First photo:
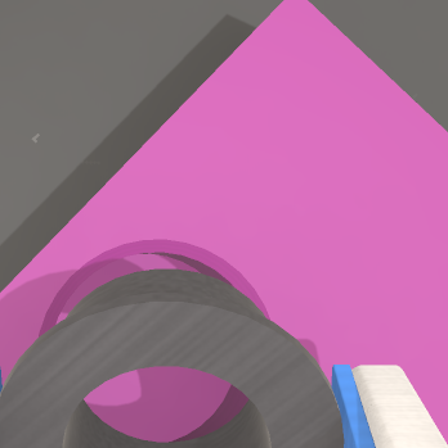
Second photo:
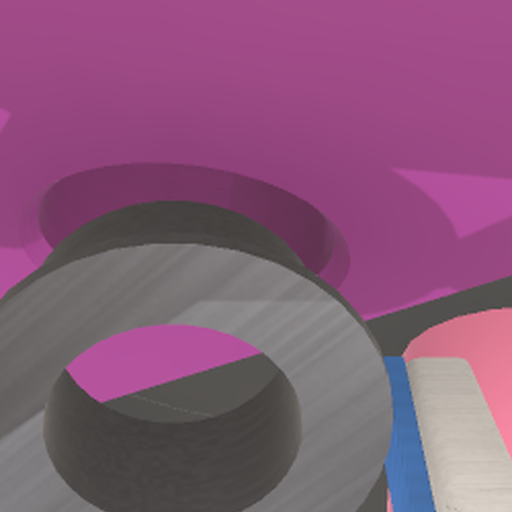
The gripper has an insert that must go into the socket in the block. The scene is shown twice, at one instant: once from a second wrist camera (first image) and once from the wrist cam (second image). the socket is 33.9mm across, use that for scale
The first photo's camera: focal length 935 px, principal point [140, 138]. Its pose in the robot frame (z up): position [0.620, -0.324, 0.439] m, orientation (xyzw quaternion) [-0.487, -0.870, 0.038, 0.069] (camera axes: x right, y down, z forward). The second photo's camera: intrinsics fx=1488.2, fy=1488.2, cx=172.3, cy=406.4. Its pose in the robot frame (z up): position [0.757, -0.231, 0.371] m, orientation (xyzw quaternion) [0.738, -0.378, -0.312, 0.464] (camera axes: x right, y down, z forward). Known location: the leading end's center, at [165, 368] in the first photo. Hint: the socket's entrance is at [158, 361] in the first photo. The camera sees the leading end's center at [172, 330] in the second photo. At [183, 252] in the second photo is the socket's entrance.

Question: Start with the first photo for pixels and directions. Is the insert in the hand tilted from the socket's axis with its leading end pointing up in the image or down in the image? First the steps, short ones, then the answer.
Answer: Leading end at [165, 368]
10 mm back along its center line: [166, 413]
If it were straight, that would be at [174, 377]
The difference has a component of 37.8 px down in the image
At about 7.63 px/mm, that's 37.8 / 7.63 = 5.0 mm
Its back end leans asin(5.0 / 10) = 30° that way, so its leading end points up in the image
Answer: up
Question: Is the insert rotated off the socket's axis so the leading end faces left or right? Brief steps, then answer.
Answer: Leading end at [165, 368]
10 mm back along its center line: [166, 413]
If it were straight, that would be at [174, 377]
The difference has a component of 6.8 px left
At about 7.4 px/mm, that's 6.8 / 7.4 = 0.9 mm
Its back end leans asin(0.9 / 10) = 5° that way, so its leading end points right
Answer: right
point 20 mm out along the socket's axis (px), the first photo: [173, 377]
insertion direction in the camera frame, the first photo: [-0.08, 0.13, 0.99]
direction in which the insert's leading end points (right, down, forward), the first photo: [0.02, -0.37, 0.93]
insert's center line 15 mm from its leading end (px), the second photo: [172, 414]
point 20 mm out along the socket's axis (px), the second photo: [163, 414]
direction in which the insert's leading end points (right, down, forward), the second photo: [0.00, -0.62, 0.79]
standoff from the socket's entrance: 9.9 mm
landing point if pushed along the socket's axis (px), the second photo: [182, 252]
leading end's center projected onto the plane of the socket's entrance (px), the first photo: [158, 361]
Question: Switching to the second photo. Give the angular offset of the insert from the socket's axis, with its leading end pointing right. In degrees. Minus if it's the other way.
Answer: -4
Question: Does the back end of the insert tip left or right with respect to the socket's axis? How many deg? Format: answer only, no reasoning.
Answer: right, 4 degrees
